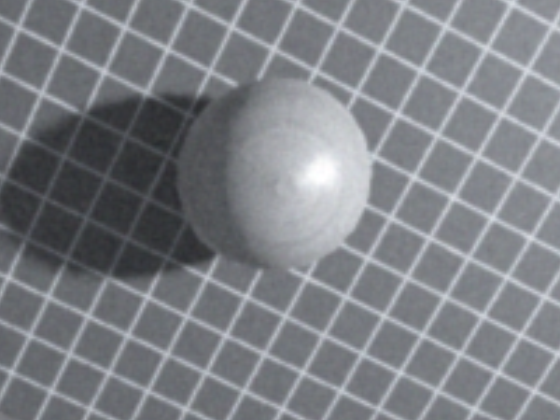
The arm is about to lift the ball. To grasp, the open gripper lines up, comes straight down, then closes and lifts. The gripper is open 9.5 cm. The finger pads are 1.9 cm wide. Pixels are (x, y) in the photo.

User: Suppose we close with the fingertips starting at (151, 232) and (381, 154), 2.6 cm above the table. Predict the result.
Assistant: It's held firmly, and lifts cleanly.
